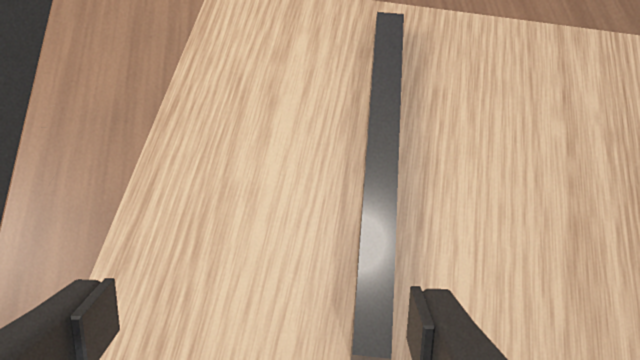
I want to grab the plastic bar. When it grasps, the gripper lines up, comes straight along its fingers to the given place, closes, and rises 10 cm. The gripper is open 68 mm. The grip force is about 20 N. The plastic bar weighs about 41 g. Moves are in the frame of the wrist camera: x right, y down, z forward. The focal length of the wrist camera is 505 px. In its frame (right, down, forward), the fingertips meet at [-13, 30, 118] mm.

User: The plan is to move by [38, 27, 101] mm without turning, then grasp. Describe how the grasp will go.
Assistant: It's held firmly, and lifts cleanly.

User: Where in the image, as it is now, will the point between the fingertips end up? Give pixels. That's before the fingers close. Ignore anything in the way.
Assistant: [375, 311]

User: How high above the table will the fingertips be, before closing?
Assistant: 12 mm
